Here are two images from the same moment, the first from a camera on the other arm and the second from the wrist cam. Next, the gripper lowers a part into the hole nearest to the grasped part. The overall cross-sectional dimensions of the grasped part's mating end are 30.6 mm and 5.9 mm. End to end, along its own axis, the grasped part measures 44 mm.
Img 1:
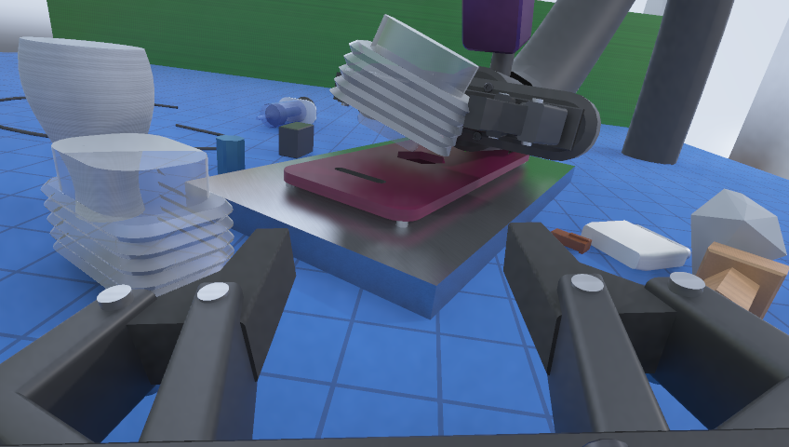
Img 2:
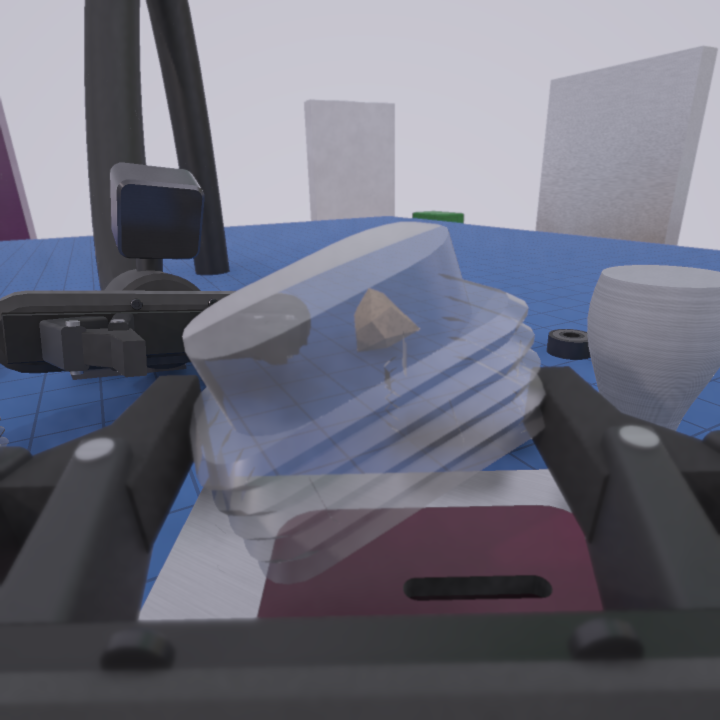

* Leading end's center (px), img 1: (385, 135)
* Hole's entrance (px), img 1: (359, 175)
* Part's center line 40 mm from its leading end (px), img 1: (428, 51)
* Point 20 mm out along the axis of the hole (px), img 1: (363, 135)
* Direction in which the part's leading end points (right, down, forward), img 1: [-0.45, 0.79, 0.41]
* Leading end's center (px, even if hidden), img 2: (400, 481)
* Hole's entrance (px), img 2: (477, 587)
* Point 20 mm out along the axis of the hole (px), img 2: (483, 508)
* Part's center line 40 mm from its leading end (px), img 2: (321, 304)
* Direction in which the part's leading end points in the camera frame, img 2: [0.35, 0.82, 0.44]
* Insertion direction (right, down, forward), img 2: [0.02, 0.93, 0.36]
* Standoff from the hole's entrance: 23 mm
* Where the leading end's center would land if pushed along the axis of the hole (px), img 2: (400, 572)
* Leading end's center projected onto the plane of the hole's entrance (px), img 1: (380, 184)

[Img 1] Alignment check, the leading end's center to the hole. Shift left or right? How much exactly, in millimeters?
Left, 11 mm

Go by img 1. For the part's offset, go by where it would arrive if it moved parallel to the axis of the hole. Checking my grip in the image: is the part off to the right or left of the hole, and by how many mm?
Right, 11 mm

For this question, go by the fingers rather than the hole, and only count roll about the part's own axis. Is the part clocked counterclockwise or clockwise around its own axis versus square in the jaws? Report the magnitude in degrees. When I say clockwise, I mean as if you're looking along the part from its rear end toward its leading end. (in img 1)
Counterclockwise, 23°

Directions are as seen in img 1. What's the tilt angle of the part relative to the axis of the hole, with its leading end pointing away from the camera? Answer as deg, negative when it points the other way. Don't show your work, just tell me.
6

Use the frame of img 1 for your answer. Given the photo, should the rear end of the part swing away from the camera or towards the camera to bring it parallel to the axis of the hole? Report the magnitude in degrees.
Away, 6°

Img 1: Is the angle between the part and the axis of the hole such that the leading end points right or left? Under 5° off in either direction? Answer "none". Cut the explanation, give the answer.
Left

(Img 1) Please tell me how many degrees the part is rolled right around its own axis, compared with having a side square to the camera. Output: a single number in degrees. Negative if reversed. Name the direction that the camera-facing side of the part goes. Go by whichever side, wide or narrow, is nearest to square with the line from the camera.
-6

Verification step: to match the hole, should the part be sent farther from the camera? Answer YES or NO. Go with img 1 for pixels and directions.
YES

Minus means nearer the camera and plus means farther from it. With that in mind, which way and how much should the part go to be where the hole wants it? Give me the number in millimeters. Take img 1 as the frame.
+12 mm

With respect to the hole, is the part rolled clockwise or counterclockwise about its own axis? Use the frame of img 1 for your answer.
Counterclockwise

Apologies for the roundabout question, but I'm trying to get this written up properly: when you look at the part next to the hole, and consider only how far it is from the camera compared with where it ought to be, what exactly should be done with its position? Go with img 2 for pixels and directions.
Move it closer to the camera
